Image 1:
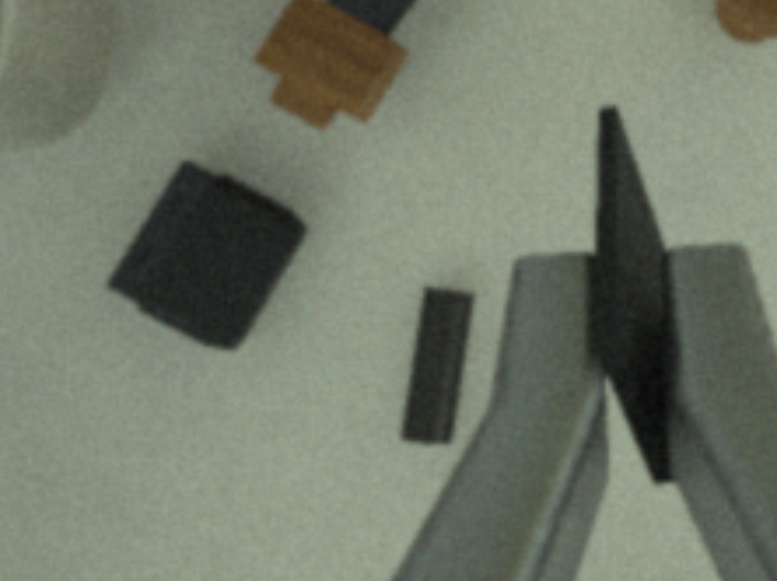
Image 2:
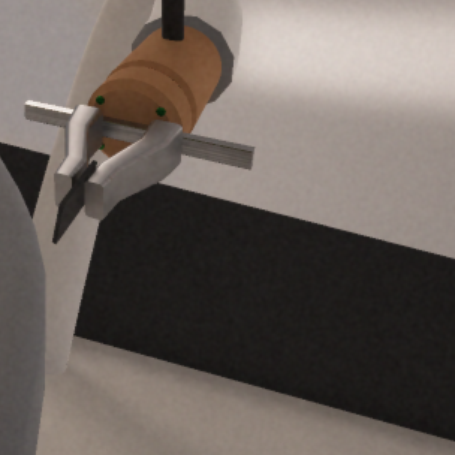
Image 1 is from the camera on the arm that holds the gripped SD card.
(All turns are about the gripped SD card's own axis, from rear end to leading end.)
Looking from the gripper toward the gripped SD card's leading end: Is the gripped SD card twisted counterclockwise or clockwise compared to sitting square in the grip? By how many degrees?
Counterclockwise, 13 degrees
